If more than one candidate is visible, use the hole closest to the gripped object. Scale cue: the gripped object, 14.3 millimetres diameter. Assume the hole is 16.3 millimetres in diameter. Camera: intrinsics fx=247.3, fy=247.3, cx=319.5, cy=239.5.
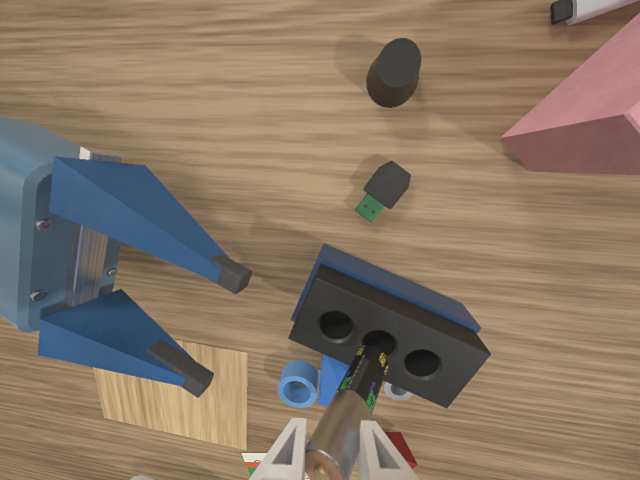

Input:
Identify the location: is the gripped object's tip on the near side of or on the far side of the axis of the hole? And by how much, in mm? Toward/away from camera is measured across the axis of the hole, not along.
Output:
near side, 0.8 mm
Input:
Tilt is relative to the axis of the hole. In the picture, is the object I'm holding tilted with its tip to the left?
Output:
No
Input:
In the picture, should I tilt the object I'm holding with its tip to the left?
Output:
Yes
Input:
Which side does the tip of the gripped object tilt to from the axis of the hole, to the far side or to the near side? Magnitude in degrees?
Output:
far side, 6 degrees
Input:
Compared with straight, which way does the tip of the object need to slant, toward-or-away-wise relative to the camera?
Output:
Toward the camera
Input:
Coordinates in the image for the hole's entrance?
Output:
(378, 346)
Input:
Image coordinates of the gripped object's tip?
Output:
(372, 359)
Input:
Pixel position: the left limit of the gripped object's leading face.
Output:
(357, 356)
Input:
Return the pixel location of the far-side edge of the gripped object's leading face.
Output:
(373, 373)
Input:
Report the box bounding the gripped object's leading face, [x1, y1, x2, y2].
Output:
[357, 345, 388, 373]
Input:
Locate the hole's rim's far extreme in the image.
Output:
(380, 359)
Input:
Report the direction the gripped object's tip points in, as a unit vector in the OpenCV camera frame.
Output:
[0.46, -0.21, 0.86]
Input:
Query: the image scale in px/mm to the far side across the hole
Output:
1.7
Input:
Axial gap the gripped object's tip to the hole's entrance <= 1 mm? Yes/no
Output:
no
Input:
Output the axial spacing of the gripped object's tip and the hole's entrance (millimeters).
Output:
9.6 mm
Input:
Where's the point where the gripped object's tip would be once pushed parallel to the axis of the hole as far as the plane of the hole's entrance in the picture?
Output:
(371, 344)
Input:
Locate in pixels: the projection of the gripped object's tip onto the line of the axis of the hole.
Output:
(380, 360)
